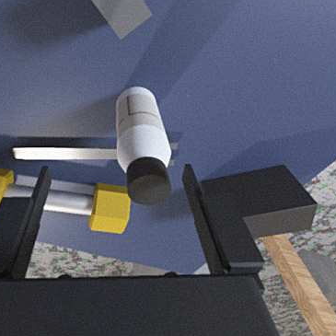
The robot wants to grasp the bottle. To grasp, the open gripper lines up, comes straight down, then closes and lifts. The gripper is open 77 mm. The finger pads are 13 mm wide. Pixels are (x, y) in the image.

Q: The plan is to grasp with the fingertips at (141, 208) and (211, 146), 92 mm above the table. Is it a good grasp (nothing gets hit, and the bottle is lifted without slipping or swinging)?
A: No
